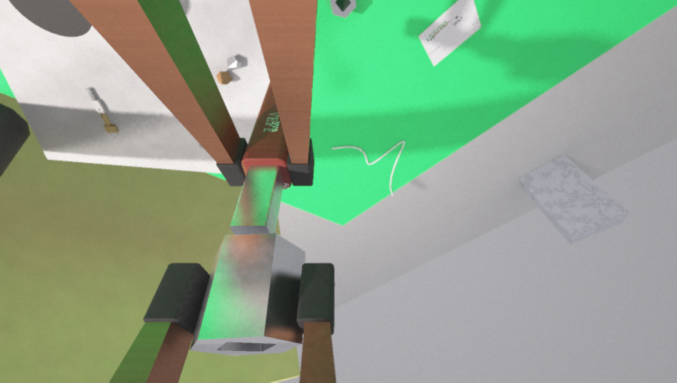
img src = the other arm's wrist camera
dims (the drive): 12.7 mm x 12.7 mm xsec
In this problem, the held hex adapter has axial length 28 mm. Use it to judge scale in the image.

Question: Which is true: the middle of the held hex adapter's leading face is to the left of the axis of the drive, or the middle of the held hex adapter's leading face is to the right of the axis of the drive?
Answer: Right
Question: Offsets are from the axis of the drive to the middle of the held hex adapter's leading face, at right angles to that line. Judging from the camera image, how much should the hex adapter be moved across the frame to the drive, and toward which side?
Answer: 4.1 mm toward the left
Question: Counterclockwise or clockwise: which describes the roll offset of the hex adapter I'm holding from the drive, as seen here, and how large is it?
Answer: Clockwise, 30°.
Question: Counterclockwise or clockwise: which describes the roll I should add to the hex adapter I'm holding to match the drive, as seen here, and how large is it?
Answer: Counterclockwise, 30°.
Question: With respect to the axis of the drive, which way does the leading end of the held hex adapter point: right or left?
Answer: Left
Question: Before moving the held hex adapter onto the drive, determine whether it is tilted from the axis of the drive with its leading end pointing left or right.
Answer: Left
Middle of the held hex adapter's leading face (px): [260, 253]
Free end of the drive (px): [252, 235]
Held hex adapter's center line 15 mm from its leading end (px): [253, 298]
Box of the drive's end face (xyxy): [229, 225, 273, 243]
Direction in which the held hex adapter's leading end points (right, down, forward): [-0.05, -0.77, 0.63]
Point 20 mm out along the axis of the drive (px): [238, 292]
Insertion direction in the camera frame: [0.00, -0.77, 0.64]
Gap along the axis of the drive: 6.8 mm
